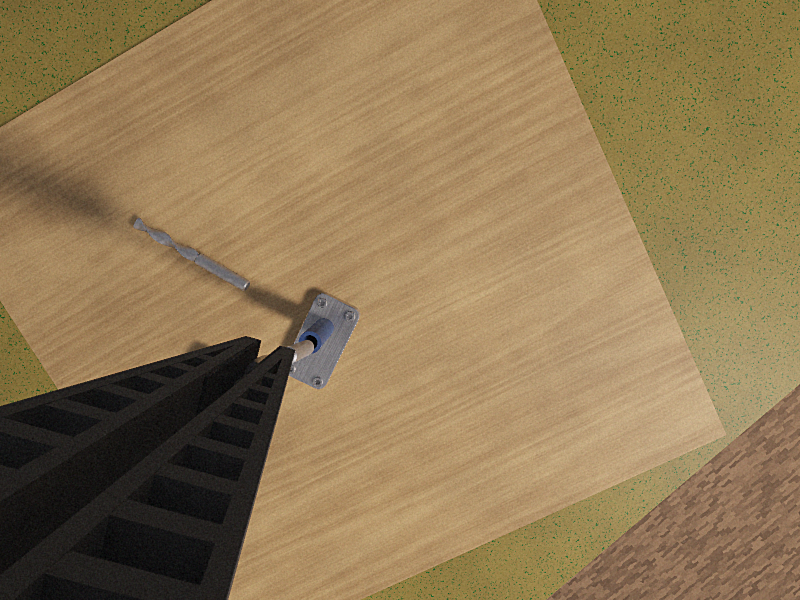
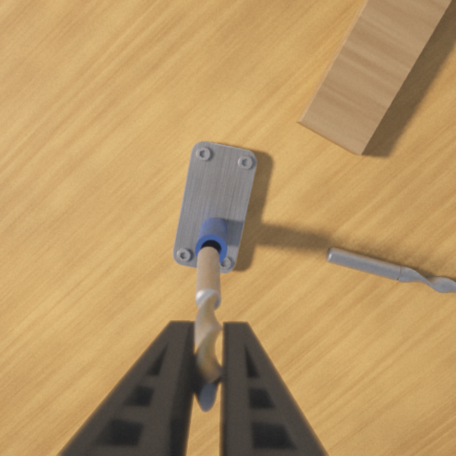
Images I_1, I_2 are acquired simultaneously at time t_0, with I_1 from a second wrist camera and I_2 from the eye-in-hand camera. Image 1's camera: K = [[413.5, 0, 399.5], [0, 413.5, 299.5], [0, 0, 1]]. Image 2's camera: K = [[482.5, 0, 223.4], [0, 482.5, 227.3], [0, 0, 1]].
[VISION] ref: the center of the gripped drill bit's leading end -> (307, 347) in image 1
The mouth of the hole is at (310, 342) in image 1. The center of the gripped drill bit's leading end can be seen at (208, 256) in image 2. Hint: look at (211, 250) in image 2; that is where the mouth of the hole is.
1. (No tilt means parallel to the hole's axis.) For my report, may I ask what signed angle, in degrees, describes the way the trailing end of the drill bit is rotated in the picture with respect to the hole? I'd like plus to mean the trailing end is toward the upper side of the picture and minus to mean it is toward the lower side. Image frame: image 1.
+9°

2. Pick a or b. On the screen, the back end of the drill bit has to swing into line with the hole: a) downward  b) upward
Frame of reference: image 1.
a

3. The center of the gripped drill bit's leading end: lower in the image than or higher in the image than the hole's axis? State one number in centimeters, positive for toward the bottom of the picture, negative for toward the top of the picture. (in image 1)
0.02

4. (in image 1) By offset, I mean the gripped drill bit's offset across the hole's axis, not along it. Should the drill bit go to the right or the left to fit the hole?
It should go to the left.

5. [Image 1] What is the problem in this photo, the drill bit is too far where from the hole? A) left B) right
B
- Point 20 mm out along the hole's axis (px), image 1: (300, 352)
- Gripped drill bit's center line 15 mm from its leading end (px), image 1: (299, 350)
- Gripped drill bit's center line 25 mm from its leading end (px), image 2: (208, 287)
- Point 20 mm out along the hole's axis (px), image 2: (208, 264)
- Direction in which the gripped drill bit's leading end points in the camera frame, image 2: [-0.03, -0.33, 0.94]
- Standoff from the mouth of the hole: 0.91 cm
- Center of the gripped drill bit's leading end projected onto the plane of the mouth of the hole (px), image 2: (209, 249)
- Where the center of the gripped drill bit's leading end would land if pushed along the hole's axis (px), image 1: (311, 342)
